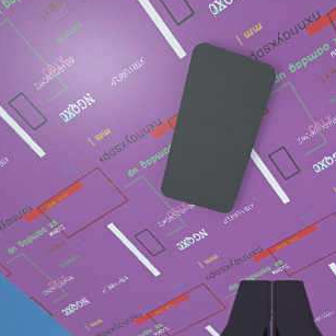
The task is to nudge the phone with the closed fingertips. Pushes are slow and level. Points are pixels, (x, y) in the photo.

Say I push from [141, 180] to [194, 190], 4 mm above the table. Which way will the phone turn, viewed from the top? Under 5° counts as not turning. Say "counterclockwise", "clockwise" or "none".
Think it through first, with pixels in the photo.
In the photo, it goes mostly right.
The center of mass is at [215, 134].
The push's line passes below the center of mass.
Pushing right, below the center of mass, turns it counterclockwise.
Answer: counterclockwise
